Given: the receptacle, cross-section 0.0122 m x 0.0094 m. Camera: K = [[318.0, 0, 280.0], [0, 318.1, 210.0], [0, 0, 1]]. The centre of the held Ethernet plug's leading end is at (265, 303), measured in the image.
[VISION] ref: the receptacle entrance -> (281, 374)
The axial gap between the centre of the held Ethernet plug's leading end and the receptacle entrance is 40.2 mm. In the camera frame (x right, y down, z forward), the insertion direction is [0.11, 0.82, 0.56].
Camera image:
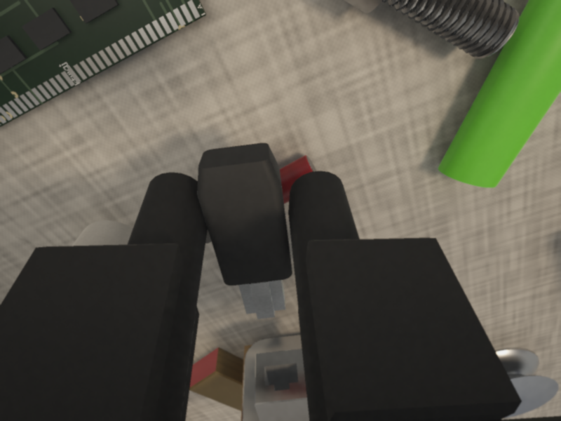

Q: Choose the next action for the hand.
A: It's lined up and straight, so slide it straight in.

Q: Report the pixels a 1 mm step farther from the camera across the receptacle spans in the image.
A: 2.6

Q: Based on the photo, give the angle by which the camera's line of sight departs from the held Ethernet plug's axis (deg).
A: 40

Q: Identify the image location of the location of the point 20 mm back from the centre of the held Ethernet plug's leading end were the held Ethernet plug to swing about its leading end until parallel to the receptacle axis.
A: (255, 254)

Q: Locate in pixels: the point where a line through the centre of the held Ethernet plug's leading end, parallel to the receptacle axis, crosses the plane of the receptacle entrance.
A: (280, 374)
